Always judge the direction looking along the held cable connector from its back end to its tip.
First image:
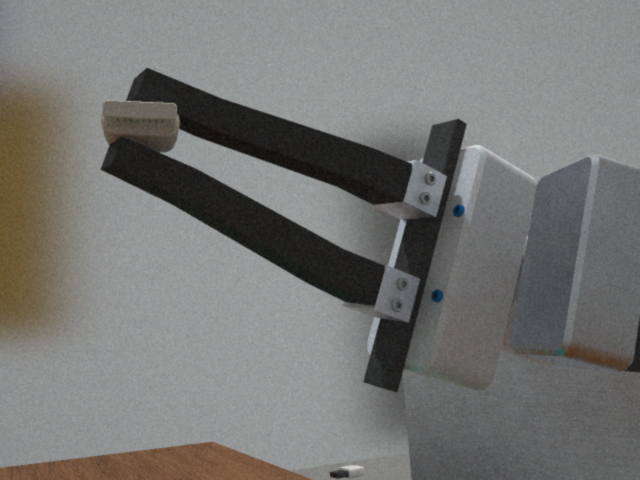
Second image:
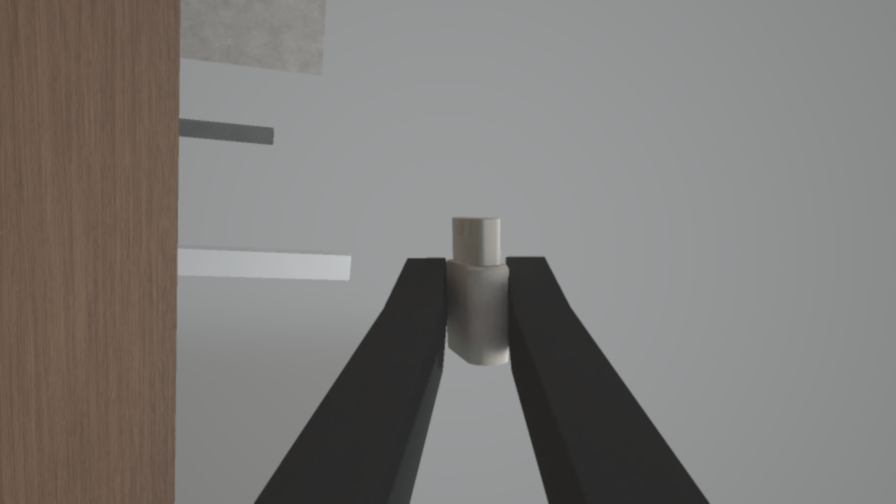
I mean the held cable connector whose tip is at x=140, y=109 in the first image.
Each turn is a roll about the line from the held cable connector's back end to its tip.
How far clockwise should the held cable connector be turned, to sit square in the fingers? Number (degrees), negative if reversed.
-19.2

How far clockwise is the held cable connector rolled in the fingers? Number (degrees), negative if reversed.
+19.2
